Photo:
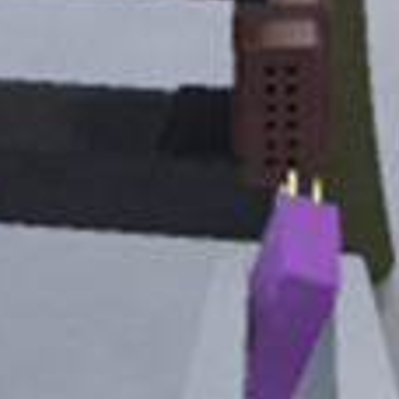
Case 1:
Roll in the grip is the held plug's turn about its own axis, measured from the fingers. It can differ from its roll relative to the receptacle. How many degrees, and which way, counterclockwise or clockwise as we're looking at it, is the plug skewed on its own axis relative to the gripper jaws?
18.9 degrees clockwise

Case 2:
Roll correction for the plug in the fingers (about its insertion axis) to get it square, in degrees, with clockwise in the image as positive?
-18.9°

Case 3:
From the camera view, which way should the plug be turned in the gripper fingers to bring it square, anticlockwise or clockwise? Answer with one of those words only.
anticlockwise

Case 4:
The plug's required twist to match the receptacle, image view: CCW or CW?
CCW

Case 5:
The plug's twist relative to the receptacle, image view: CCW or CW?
CW

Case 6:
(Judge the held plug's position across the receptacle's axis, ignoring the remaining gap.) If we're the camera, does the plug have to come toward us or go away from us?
toward us

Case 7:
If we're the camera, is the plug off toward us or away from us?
away from us
